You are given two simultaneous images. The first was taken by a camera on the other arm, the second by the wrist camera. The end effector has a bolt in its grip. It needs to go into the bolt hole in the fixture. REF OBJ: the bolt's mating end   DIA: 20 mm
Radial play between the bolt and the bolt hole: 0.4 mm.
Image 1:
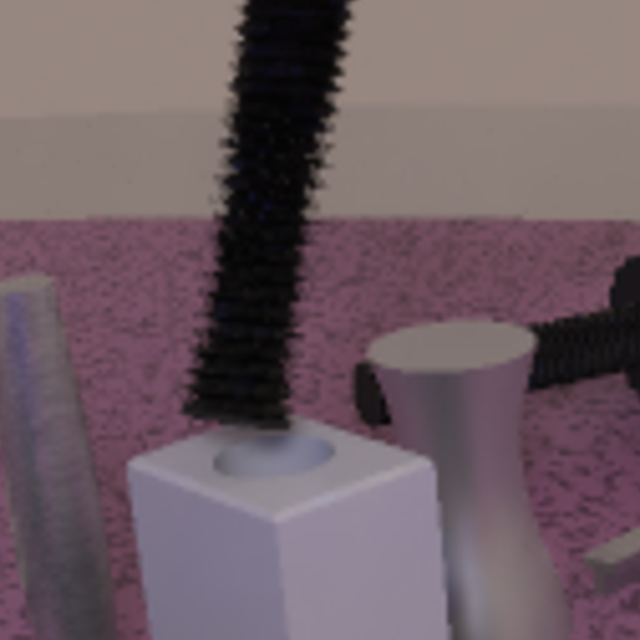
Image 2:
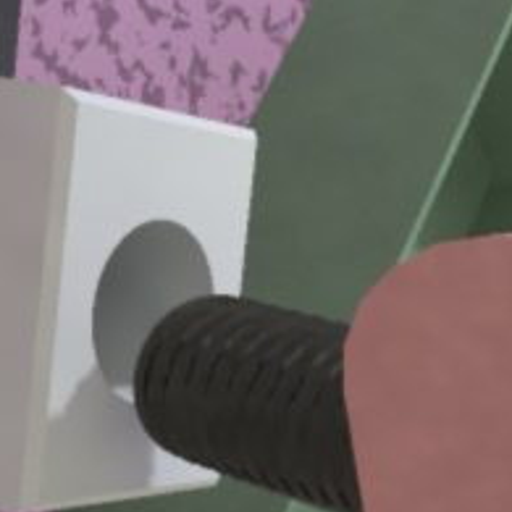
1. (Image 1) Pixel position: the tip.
x=235, y=421

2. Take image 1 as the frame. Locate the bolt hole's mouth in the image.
x=273, y=456

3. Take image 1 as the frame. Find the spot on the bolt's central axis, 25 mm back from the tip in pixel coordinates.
x=256, y=273

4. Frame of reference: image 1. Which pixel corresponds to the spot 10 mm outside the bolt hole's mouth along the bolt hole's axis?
x=267, y=400

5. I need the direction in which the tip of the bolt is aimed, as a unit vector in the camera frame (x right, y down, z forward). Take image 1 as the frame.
[-0.15, 0.96, 0.24]

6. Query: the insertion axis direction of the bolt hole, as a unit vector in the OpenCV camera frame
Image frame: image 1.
[0.09, 0.87, 0.48]

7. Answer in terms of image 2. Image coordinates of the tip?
x=209, y=377

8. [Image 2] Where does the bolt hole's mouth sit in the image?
x=156, y=312

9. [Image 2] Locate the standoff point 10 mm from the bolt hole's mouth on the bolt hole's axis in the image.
x=238, y=325

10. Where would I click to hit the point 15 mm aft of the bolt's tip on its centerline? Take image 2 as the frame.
x=298, y=404

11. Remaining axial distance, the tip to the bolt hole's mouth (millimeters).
5.6 mm

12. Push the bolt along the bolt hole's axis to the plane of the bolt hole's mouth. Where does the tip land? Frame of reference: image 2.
x=164, y=369

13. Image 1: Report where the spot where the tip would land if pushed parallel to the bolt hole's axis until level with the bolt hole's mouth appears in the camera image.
x=239, y=452

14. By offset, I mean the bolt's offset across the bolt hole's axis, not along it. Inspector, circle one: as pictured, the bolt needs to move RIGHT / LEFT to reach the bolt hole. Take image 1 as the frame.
Right

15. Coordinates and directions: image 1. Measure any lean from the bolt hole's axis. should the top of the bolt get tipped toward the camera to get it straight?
yes

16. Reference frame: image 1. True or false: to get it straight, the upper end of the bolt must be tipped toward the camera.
True

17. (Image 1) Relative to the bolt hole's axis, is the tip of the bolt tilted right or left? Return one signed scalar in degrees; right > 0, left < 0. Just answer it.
-15

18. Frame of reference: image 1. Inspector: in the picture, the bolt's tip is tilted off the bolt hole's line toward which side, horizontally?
Left

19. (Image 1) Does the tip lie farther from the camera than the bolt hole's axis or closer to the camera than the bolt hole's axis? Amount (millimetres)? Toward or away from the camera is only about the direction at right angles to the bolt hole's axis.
4.0 mm farther

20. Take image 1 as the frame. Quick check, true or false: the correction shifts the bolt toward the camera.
True

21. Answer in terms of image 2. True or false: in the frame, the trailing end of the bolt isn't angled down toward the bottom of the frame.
False

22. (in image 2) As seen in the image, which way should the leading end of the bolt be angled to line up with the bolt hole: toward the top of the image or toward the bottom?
bottom
